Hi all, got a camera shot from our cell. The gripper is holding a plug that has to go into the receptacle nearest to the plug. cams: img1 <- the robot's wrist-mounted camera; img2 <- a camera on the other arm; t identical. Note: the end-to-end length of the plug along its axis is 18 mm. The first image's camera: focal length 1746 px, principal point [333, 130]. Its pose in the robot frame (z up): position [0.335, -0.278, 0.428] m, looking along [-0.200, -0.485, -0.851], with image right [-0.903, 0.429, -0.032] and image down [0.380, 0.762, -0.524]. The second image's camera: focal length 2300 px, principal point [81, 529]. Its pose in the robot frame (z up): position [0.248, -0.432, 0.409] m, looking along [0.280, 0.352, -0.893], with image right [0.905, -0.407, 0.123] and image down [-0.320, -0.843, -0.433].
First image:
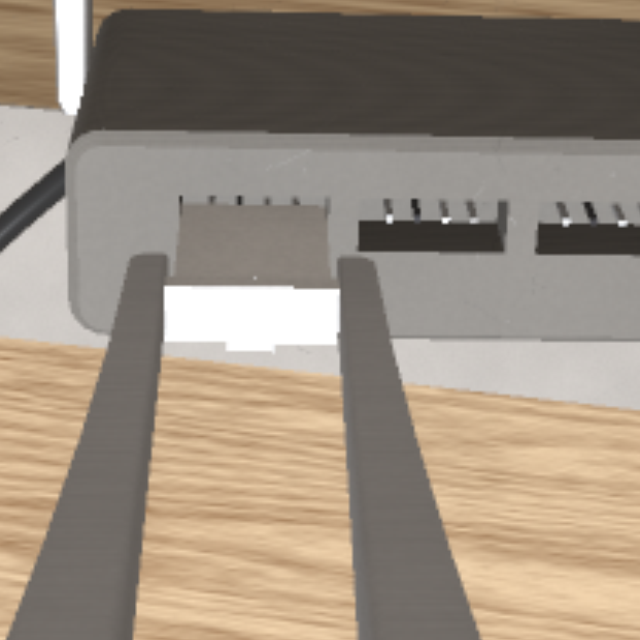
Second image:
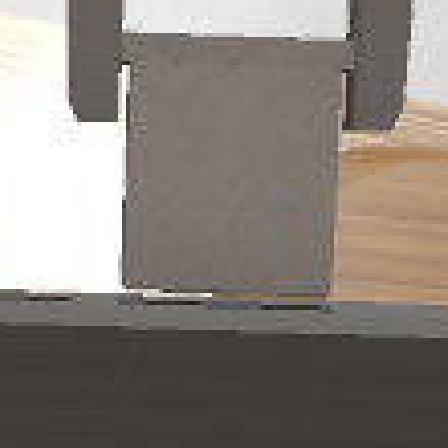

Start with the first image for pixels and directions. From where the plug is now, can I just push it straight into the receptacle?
Yes. It's lined up and straight, so slide it straight in.
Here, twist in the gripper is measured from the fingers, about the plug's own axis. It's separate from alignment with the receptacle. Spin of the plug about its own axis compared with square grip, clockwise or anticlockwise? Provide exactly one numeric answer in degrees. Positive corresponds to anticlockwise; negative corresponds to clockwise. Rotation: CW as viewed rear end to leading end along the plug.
0
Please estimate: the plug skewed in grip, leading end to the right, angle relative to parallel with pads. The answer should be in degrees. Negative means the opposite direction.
0
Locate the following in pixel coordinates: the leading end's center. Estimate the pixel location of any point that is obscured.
[253, 227]
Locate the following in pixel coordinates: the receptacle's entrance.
[253, 223]
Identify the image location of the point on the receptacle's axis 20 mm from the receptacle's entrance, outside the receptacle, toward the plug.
[251, 319]
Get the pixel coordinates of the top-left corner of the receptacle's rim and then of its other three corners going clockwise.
[178, 195], [329, 197], [327, 250], [178, 248]
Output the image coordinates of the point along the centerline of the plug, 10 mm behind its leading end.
[252, 273]
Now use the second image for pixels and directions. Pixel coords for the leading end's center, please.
[223, 292]
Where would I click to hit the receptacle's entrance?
[223, 305]
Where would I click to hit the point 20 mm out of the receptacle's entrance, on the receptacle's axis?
[235, 25]
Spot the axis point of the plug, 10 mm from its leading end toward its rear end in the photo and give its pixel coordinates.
[230, 154]
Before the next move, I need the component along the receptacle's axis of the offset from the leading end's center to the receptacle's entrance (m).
0.0009
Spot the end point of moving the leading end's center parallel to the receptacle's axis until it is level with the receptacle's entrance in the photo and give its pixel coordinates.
[223, 305]
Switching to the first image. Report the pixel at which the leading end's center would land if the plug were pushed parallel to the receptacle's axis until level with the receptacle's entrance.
[253, 223]
